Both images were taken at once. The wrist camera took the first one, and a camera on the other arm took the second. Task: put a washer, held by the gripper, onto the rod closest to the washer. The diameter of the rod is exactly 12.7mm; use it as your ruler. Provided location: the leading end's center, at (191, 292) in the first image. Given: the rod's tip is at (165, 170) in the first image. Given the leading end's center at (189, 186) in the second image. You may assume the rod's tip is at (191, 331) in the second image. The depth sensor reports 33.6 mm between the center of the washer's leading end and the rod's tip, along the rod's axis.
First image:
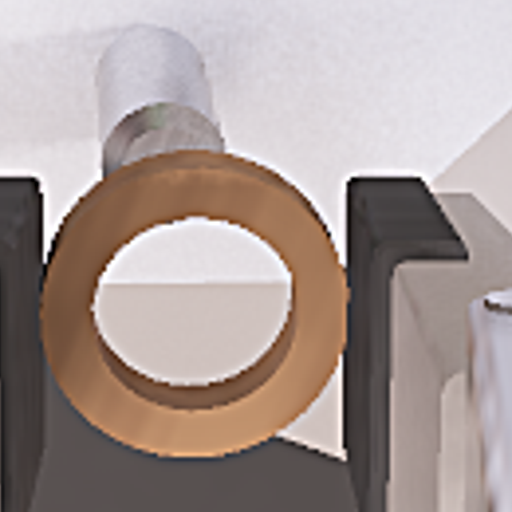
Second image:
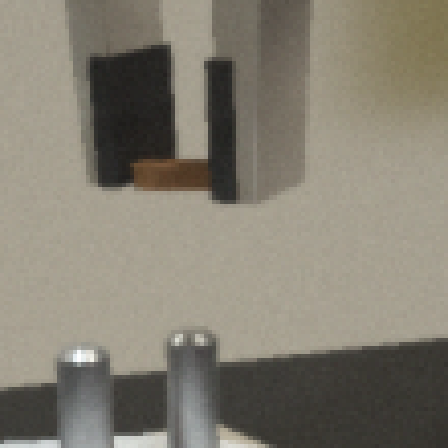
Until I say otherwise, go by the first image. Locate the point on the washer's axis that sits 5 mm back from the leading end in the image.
(195, 314)

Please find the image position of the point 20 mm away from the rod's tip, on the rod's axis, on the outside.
(176, 236)

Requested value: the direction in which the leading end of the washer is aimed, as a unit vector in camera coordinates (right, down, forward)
[-0.06, -0.34, 0.94]

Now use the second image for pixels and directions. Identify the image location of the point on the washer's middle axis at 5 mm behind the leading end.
(188, 164)

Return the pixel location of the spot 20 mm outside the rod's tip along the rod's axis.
(190, 246)

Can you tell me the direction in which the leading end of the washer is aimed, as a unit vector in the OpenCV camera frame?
[0.03, 0.95, 0.32]

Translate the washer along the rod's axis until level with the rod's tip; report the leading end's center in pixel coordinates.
(190, 330)

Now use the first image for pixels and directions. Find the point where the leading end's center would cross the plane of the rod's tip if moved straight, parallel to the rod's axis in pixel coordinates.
(170, 172)

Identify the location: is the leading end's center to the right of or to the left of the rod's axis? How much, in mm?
0 mm

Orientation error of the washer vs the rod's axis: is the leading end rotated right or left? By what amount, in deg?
0°
